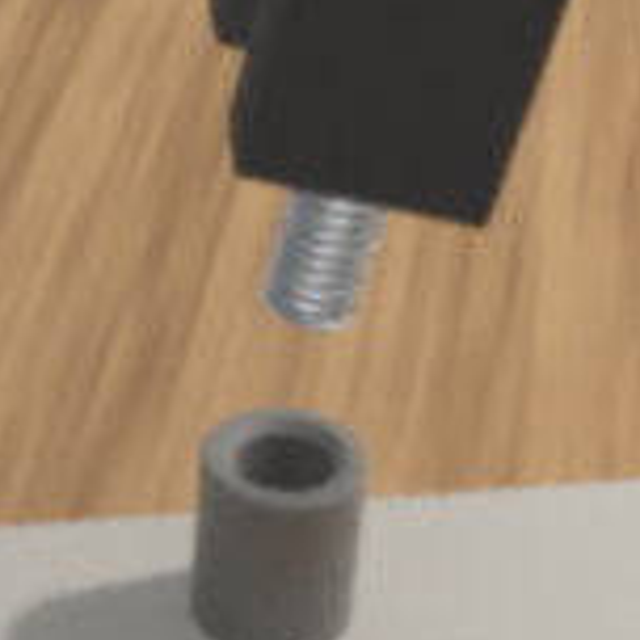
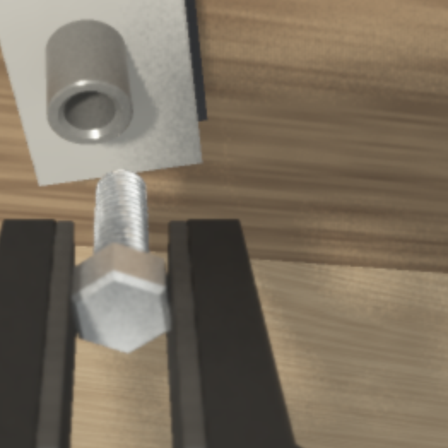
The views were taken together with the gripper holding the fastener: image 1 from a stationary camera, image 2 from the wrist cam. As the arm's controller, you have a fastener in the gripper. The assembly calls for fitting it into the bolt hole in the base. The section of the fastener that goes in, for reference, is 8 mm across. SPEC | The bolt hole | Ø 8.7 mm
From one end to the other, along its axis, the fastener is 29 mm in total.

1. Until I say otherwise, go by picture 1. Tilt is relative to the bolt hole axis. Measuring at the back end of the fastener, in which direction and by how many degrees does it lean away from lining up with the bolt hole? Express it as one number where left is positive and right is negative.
-11°

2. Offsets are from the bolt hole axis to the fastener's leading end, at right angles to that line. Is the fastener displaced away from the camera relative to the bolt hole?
No

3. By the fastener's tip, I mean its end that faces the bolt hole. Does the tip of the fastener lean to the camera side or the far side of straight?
It leans to the camera side, by 5°.
